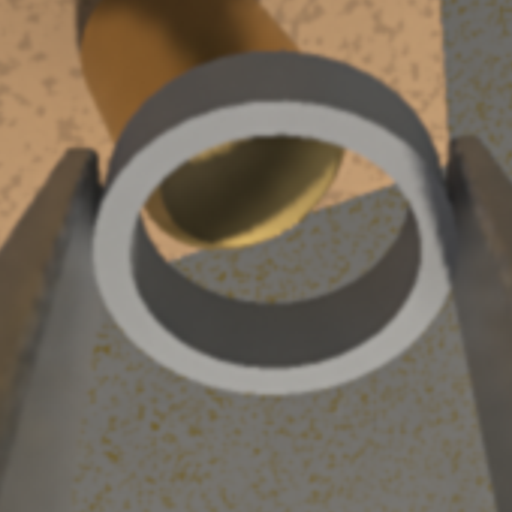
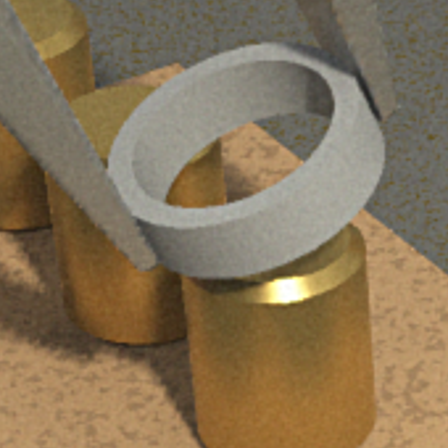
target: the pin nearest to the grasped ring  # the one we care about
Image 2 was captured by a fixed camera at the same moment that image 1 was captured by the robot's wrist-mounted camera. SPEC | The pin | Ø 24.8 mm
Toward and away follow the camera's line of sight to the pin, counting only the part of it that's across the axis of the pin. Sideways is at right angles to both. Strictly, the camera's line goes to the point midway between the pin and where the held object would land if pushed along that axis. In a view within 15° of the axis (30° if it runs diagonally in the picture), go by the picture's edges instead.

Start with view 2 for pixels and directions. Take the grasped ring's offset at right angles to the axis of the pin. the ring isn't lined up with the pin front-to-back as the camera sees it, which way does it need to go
forward, toward the camera

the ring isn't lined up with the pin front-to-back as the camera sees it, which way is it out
back, away from the camera

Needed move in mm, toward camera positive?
1.0 mm

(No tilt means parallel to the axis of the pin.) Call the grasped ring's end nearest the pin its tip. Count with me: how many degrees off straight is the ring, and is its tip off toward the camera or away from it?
8 degrees, away from the camera.

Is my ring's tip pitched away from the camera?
Yes.

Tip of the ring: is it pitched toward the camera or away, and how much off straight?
Away, 8°

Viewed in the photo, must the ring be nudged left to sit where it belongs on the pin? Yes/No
No

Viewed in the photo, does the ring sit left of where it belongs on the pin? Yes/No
Yes

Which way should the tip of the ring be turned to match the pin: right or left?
Left

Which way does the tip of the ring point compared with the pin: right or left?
Right

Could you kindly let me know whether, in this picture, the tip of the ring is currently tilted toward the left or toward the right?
The tip is tilted toward the right.
